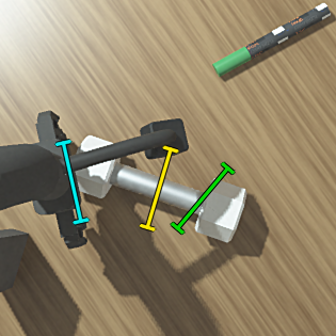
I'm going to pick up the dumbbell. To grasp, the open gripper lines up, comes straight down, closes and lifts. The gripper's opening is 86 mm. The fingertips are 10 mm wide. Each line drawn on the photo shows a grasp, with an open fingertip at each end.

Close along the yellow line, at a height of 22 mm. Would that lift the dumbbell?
Yes.
